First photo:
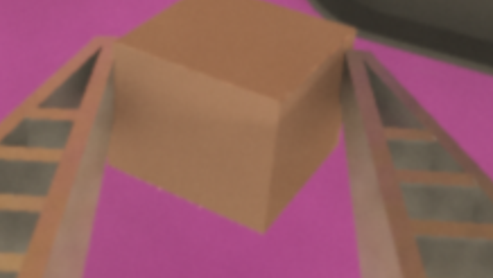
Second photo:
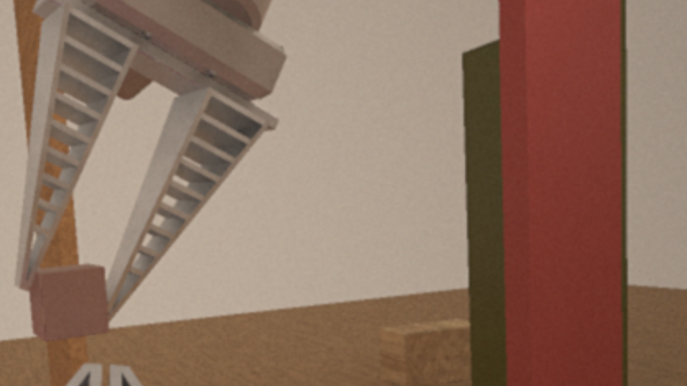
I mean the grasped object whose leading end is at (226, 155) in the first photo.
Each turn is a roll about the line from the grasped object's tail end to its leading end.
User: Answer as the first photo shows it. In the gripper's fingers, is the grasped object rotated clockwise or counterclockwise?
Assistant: Clockwise
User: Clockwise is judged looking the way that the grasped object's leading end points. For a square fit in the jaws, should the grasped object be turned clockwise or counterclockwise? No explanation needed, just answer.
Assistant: Counterclockwise
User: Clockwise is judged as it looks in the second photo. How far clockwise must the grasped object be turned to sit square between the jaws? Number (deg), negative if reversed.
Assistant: +28
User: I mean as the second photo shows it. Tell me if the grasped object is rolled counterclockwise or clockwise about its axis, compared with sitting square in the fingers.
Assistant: Counterclockwise
